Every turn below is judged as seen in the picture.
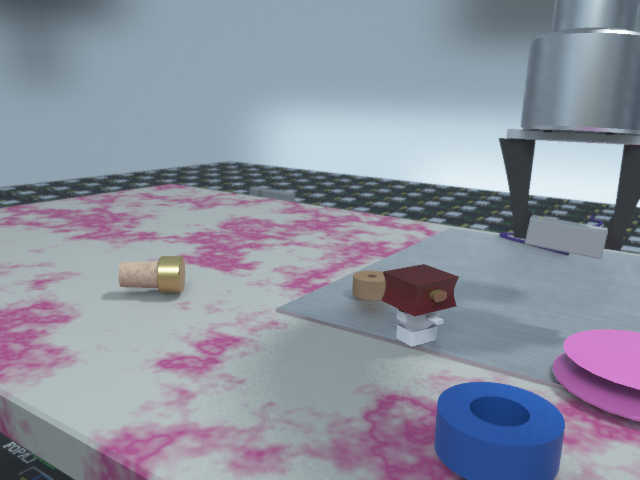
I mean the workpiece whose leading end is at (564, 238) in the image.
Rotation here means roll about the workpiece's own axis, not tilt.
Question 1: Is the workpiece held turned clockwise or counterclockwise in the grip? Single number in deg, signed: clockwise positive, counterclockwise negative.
5
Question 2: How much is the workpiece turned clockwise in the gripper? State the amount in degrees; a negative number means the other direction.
5
